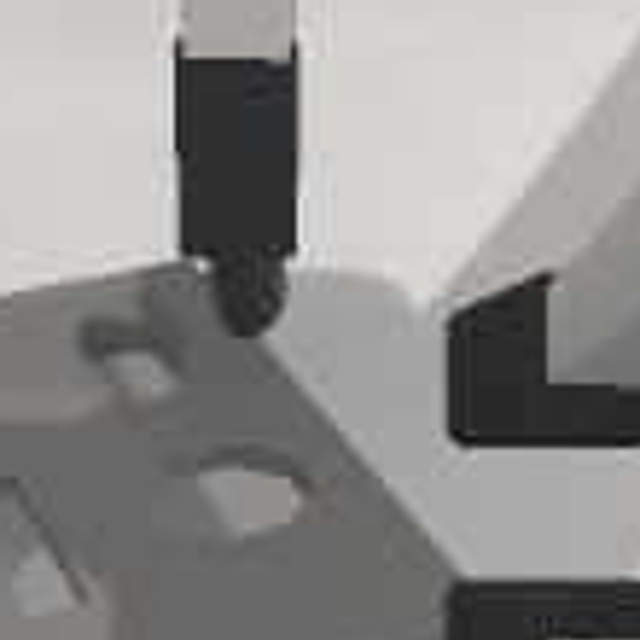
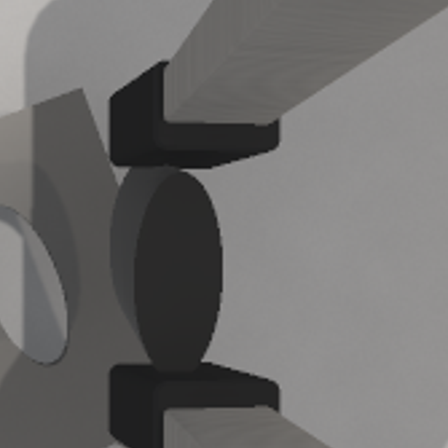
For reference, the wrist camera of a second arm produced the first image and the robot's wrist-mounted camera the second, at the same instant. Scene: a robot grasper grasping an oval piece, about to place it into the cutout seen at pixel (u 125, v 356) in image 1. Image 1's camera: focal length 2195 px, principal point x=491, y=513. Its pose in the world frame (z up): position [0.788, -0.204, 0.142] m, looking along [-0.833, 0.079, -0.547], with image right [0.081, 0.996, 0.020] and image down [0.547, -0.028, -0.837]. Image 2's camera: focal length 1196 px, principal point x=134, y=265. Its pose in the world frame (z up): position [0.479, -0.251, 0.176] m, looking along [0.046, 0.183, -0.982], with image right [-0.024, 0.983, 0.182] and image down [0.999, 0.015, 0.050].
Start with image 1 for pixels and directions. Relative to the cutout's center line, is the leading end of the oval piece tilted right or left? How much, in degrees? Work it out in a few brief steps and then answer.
Leading end at x=248, y=286
10 mm back along its center line: x=241, y=230
If it were straight, that would be at x=246, y=227
The difference has a component of 4.9 px left
At about 6.66 px/mm, that's 4.9 / 6.66 = 0.7 mm
Its back end leans asin(0.7 / 10) = 4° that way, so its leading end points right
=> right, 4°
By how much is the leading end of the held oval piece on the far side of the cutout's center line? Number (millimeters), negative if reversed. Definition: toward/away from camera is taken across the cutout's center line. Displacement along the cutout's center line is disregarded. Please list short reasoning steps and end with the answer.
Leading end at x=248, y=286, cutout at x=125, y=356
Gap along the axis ≈ 7.6 mm
Pushed straight in, it lands at x=250, y=330
Its miss has a component of 20.0 px away from the camera
Scale that way ≈ 3.13 px/mm
Offset = 20.0 / 3.13 = 6.4 mm
=> 6.4
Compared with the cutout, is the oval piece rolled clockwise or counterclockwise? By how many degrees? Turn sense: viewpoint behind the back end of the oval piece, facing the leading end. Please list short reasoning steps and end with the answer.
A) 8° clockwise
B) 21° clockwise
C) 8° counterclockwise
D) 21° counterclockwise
Across its leading end, its midline runs from x=210, y=290 to x=287, y=283
Matched to the cutout, that would run from x=212, y=297 to x=284, y=275
So it's rolled about 21° clockwise
=> B
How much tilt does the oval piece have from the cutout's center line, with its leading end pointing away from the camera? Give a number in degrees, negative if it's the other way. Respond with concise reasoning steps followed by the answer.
If it were straight, the oval piece would be seen about 63° from end-on
It's seen about 57° from end-on
Its back end leans 63 - 57 = 6° toward the camera, so its leading end points away from the camera
=> 6
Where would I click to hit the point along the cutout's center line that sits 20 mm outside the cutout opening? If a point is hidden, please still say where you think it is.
x=115, y=237
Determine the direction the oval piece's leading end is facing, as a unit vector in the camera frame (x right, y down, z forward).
[0.04, 0.78, 0.63]
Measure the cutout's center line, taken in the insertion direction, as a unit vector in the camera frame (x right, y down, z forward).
[-0.02, 0.84, 0.55]
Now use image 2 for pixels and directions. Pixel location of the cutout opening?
x=24, y=286
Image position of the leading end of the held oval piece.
x=146, y=243
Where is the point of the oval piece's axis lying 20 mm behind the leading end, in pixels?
x=163, y=261
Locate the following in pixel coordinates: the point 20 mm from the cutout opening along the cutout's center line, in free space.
x=36, y=295
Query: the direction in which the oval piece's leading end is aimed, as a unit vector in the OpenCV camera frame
[-0.11, -0.14, 0.98]
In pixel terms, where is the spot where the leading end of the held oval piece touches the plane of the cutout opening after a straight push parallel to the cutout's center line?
x=137, y=242
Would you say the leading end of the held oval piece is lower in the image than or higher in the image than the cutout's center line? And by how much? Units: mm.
higher, 7.2 mm
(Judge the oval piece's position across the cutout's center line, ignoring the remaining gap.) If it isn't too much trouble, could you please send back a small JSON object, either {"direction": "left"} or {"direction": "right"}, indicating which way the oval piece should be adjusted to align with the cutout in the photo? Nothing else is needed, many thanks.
{"direction": "left"}
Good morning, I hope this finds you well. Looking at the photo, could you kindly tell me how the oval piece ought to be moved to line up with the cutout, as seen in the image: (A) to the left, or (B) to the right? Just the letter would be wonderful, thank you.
A
